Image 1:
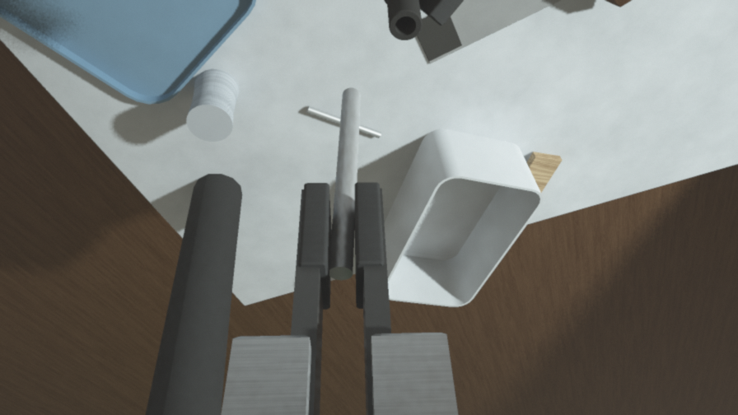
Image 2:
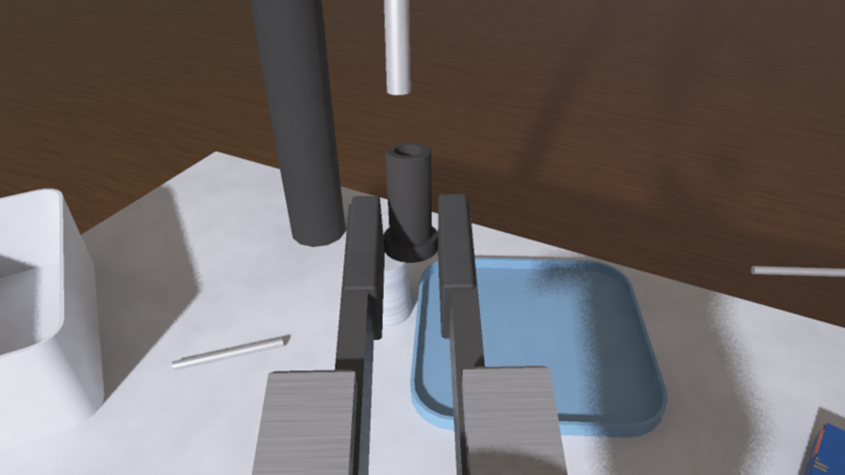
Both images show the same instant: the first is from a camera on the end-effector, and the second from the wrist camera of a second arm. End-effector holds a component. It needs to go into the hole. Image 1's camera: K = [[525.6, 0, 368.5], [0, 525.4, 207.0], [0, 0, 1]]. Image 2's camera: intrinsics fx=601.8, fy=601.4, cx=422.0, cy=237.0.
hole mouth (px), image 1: x=405, y=26
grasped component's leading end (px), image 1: x=351, y=95
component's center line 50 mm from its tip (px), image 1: x=344, y=201
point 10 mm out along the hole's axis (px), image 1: x=407, y=42
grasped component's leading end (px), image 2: x=398, y=91
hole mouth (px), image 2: x=408, y=150
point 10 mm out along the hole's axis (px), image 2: x=407, y=109
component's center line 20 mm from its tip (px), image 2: x=397, y=15
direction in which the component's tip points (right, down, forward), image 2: [0.00, 0.88, 0.48]
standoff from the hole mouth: 5.0 mm
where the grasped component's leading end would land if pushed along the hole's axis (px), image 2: x=399, y=109
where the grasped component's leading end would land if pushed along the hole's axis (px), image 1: x=351, y=86

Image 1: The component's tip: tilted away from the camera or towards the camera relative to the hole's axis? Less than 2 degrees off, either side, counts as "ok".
ok

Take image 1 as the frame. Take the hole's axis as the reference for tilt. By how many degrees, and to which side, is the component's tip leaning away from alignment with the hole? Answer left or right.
2.0 degrees, right

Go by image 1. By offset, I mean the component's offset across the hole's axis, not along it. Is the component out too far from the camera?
Yes

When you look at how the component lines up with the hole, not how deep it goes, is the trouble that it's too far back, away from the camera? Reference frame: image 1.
Yes
